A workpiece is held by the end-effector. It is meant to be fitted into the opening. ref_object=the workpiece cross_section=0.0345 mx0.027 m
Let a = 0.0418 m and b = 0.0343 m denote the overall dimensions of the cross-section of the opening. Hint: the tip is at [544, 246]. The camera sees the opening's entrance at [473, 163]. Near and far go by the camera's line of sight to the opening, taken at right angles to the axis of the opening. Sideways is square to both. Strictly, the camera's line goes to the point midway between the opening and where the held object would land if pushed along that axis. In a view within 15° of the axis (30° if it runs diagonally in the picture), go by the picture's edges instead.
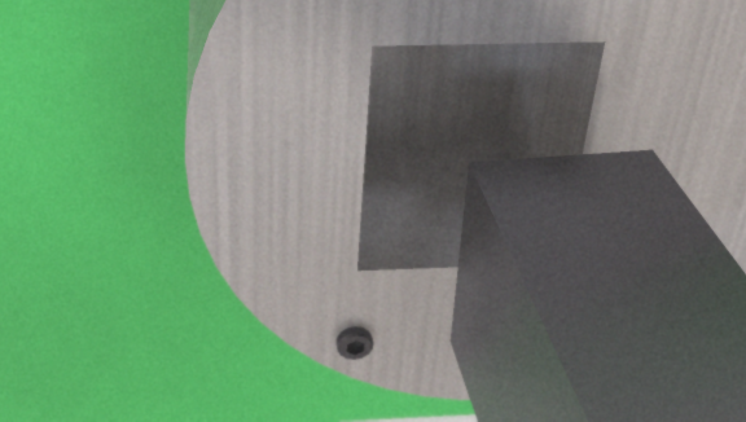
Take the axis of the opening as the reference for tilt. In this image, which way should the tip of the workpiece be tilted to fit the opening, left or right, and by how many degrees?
Right, 2 degrees
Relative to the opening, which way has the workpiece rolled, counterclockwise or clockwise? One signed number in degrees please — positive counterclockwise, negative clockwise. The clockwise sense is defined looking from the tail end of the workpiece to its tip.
1
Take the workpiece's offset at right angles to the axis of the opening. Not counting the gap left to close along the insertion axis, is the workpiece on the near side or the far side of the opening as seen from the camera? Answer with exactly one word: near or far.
far
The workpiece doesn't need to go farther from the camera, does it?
No, it doesn't.
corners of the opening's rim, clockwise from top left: [372, 46], [605, 41], [560, 263], [357, 271]
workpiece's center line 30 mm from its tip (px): [620, 396]
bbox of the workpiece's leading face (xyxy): [454, 151, 642, 332]
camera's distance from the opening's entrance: 15.8 cm
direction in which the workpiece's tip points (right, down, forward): [-0.12, -0.52, 0.84]
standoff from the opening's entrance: 10.2 mm
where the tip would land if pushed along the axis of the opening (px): [526, 206]
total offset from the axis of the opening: 12.9 mm
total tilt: 2 deg
